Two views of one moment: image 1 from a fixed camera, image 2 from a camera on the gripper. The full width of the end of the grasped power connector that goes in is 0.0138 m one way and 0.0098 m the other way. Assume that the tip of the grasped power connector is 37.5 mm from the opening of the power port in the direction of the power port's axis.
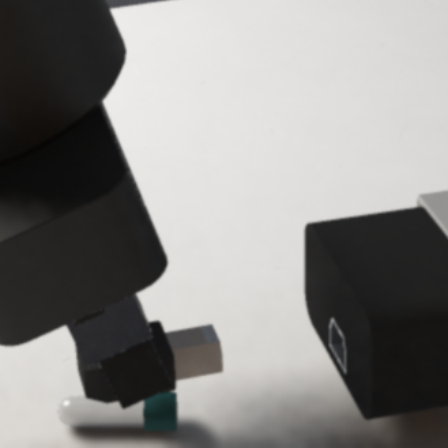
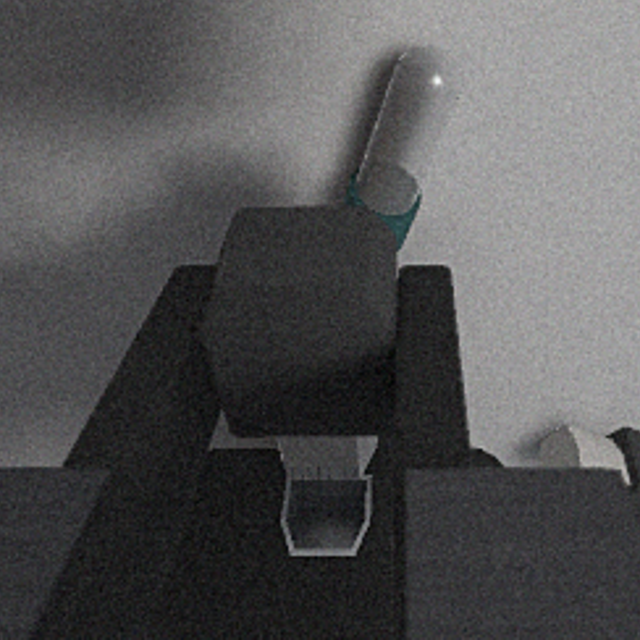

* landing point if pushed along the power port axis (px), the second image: [343, 540]
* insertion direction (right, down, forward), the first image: [0.98, -0.12, 0.17]
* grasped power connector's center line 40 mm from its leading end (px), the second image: [300, 259]
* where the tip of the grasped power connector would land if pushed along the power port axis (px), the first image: [334, 327]
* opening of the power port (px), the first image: [337, 343]
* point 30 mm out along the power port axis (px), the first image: [244, 358]
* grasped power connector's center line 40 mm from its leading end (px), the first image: [88, 369]
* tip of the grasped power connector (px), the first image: [217, 345]
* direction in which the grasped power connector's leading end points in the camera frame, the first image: [0.97, -0.14, 0.17]
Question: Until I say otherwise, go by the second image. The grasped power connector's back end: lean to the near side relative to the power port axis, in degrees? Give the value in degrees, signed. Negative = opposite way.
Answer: -1.1
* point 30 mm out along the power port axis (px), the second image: [312, 434]
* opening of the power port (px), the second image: [326, 513]
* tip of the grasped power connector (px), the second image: [328, 439]
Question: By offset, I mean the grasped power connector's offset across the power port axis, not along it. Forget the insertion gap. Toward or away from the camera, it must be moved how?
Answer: Away from the camera
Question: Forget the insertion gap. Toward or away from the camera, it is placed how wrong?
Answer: Too much toward the camera
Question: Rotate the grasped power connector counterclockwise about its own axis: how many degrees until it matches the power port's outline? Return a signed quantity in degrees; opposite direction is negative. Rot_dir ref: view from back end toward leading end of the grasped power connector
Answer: 0.4
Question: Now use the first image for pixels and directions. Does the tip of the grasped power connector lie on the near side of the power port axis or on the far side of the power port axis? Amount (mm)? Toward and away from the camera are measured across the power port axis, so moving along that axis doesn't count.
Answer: far side, 0.5 mm
